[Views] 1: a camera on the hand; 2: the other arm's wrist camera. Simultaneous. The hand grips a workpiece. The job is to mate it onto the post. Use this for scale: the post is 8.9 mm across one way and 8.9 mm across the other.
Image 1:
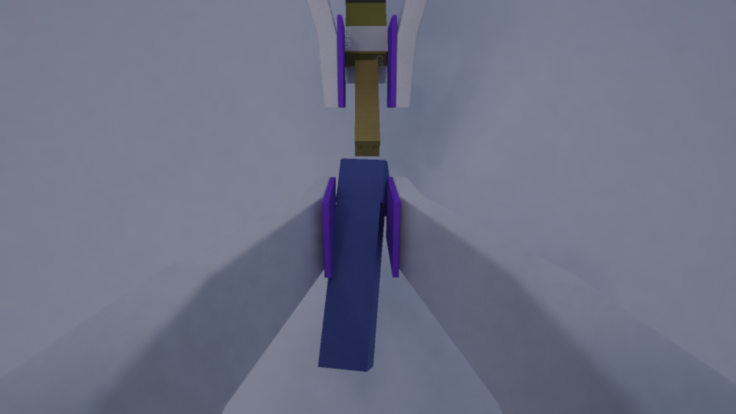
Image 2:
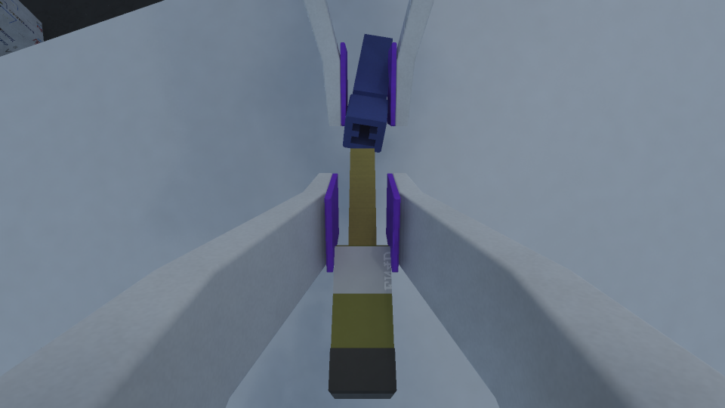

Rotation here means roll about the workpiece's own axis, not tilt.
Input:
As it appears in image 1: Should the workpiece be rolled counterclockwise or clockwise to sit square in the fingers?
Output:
clockwise
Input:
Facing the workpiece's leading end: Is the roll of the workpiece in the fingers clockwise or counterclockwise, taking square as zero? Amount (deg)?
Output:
7° clockwise
